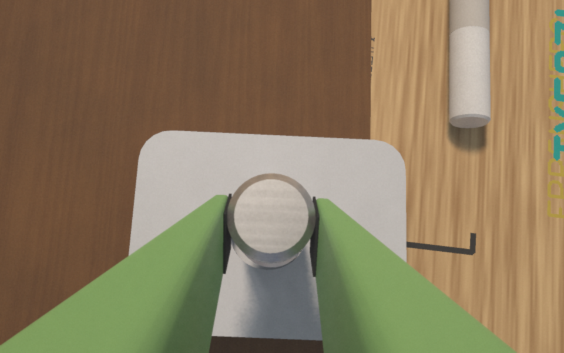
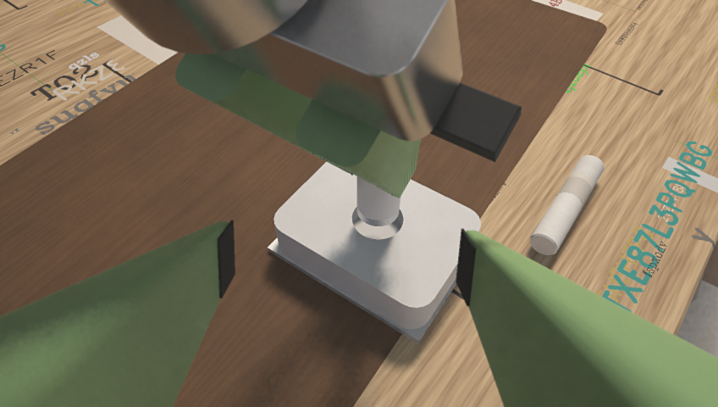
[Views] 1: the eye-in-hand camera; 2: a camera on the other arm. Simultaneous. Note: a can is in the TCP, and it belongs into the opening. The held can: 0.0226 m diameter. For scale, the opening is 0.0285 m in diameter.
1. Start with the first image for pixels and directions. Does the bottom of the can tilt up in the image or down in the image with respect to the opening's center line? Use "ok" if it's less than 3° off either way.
ok

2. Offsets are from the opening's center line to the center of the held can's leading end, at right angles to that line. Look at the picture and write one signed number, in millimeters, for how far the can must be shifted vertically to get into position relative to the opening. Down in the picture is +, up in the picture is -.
-3 mm

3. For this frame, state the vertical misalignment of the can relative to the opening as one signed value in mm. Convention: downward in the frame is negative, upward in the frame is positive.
-3 mm
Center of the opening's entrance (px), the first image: [268, 229]
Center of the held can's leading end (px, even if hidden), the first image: [271, 234]
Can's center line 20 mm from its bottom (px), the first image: [271, 228]
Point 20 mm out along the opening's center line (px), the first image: [268, 223]
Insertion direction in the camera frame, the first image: [-0.02, 0.21, 0.98]
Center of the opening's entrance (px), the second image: [377, 218]
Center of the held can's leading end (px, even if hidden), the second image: [377, 211]
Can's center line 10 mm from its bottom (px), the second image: [378, 199]
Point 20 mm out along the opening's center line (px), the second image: [379, 194]
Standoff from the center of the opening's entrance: 0.9 cm
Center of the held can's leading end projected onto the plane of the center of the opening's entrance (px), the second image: [377, 222]
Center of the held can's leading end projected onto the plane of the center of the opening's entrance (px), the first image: [271, 236]

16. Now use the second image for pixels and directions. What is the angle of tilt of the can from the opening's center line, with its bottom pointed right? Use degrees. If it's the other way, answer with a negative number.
0
